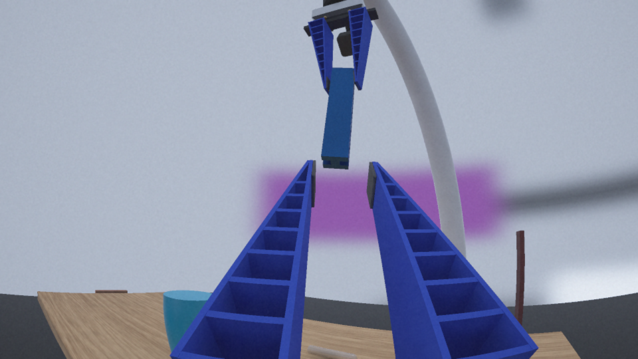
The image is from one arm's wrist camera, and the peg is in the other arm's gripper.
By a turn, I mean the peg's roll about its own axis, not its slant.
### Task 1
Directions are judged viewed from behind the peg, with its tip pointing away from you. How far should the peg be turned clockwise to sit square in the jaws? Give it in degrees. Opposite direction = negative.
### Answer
17
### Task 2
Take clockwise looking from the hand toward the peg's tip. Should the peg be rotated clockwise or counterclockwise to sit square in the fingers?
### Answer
clockwise
